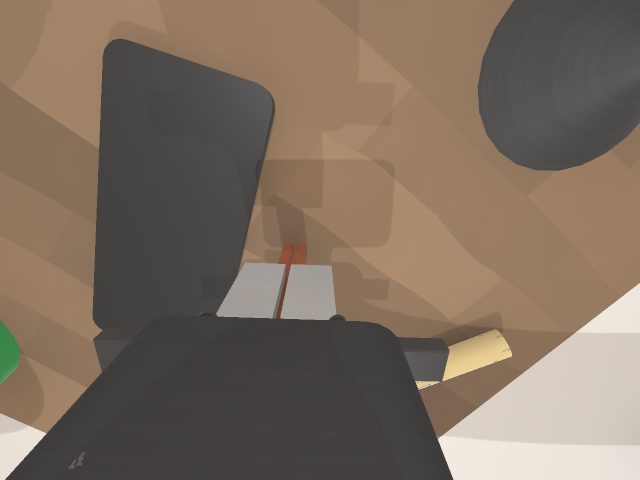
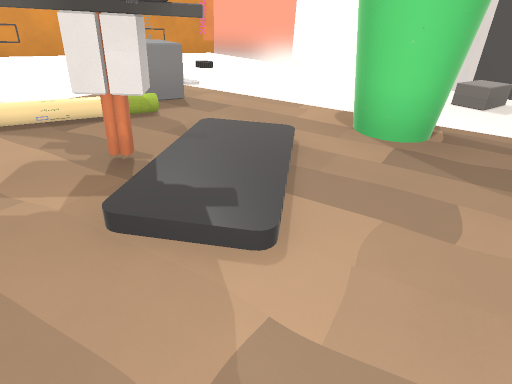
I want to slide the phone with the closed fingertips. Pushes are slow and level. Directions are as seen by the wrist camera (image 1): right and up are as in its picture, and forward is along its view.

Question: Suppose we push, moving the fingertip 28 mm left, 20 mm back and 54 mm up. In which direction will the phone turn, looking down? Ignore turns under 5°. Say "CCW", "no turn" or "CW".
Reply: CCW

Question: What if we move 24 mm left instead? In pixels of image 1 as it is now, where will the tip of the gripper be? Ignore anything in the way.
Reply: [250, 253]
